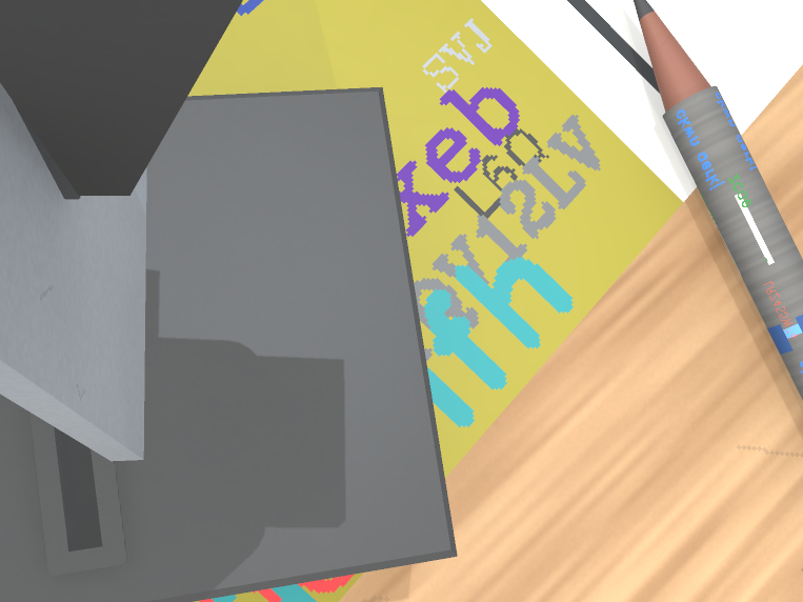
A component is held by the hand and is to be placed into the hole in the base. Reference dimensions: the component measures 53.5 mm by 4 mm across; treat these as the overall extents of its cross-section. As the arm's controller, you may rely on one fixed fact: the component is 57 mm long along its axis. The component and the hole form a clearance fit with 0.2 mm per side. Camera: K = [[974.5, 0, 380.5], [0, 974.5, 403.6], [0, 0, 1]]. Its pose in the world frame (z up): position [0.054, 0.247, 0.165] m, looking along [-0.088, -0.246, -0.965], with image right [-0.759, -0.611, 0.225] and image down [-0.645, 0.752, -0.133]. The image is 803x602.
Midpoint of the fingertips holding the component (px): (35, 114)
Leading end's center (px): (130, 255)
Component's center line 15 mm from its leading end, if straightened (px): (127, 219)
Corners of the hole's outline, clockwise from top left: (22, 164), (55, 162), (102, 546), (68, 551)

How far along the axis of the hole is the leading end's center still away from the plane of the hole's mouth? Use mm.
Can't tell exactly from nearly end-on: probably 9 to 24 mm. A side view would help.

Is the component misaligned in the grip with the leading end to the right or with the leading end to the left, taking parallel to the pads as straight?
Right

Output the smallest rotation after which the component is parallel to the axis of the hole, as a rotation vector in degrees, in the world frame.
[4, -13, 0]

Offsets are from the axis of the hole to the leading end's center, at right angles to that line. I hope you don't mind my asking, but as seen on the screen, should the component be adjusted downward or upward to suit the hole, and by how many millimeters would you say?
Downward, 10.9 mm

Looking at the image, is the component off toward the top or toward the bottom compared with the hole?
It's off toward the top of the image.

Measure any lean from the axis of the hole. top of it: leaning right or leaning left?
left

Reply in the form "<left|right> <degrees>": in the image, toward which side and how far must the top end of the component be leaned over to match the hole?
right 13
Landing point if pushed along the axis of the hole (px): (132, 279)

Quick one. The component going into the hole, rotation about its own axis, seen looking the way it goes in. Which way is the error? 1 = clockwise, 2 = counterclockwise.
1

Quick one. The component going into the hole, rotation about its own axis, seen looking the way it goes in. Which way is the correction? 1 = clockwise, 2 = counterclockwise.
2

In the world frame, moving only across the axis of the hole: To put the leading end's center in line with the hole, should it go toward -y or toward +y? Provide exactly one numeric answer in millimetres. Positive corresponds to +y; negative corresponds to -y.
14.1
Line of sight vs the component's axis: 25°

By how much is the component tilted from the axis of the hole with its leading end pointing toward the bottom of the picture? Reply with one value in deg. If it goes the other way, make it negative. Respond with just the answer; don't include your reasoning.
5

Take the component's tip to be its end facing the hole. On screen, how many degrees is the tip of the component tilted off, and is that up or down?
5°, down
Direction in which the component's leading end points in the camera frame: [0.00, 0.22, 0.98]
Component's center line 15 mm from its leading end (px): (98, 207)
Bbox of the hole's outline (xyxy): [22, 162, 102, 551]
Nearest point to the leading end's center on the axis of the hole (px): (53, 335)

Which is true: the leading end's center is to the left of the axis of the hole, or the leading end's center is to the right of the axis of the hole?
Right
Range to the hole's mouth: 14.1 cm
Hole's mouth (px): (61, 352)
